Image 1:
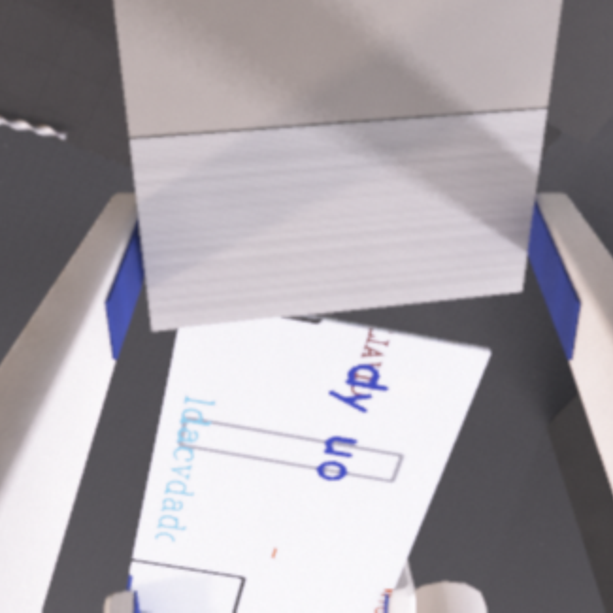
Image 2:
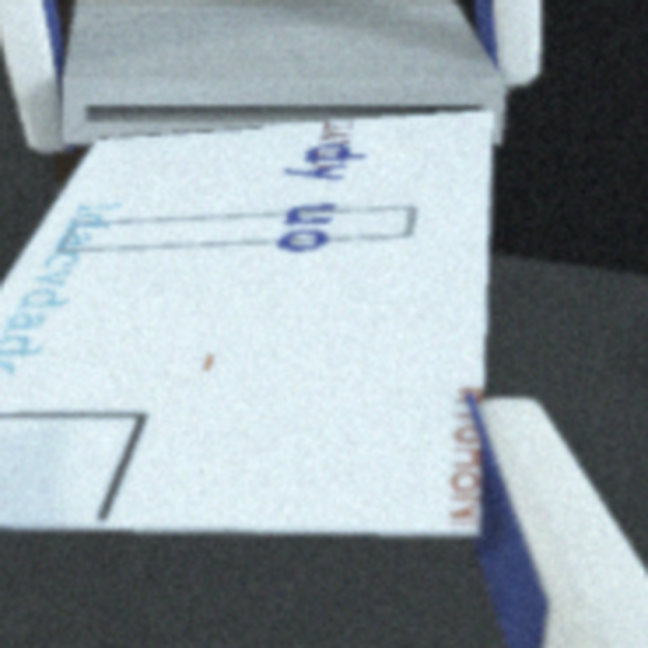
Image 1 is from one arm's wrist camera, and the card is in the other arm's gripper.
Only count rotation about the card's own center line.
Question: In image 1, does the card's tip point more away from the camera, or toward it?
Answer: toward
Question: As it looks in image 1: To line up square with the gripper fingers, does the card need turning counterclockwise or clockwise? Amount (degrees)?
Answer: 10 degrees counterclockwise
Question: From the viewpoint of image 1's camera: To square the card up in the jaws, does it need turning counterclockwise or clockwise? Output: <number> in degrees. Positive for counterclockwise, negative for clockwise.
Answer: +10
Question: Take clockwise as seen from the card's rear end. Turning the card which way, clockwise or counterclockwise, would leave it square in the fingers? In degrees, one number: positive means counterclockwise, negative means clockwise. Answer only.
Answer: -10
